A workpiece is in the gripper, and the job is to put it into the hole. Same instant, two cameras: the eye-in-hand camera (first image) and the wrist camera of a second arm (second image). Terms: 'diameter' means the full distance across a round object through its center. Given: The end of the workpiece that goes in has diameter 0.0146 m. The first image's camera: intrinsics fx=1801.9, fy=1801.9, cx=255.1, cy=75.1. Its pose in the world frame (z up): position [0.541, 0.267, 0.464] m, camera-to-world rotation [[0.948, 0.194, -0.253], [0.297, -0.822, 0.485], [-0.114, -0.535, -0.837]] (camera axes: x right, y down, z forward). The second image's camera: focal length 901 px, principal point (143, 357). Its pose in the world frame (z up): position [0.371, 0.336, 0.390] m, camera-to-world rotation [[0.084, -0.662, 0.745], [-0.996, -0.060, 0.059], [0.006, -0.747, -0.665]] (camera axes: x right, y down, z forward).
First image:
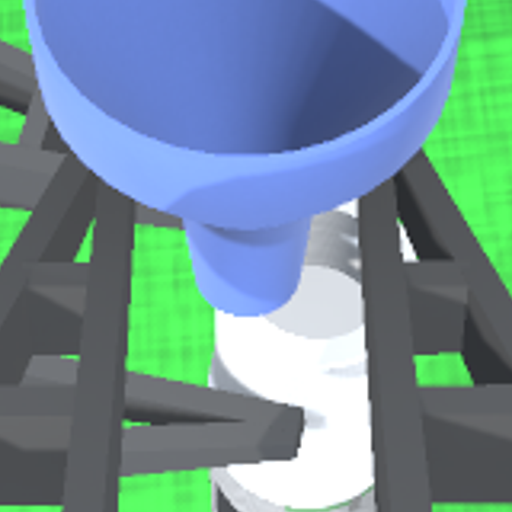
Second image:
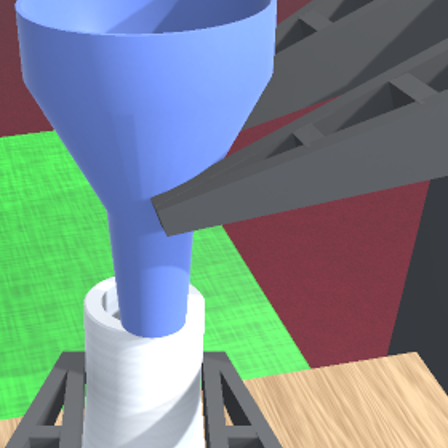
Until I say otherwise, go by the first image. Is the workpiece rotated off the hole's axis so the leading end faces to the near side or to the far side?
near side
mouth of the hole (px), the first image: (316, 271)
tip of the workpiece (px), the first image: (247, 268)
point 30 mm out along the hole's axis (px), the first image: (327, 139)
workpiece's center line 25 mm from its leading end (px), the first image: (246, 152)
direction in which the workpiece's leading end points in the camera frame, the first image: [0.00, 0.54, 0.84]
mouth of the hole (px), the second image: (144, 301)
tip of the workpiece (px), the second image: (153, 319)
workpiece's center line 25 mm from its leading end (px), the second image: (150, 189)
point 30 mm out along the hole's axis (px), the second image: (145, 146)
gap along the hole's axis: 0.6 mm
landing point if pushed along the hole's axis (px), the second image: (153, 322)
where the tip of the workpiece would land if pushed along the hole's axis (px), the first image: (247, 271)
